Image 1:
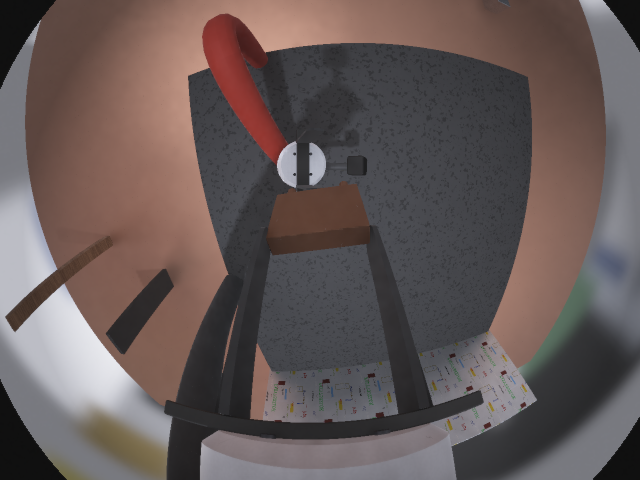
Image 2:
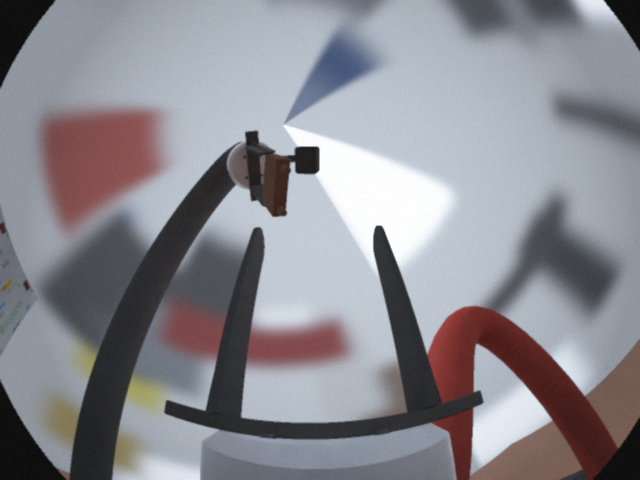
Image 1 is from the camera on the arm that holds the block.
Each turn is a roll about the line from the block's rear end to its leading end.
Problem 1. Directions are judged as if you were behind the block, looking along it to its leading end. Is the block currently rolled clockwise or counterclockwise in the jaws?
counterclockwise
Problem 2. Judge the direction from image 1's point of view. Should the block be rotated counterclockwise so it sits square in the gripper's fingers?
no
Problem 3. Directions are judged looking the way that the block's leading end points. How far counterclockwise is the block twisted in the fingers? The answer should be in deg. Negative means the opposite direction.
8.2
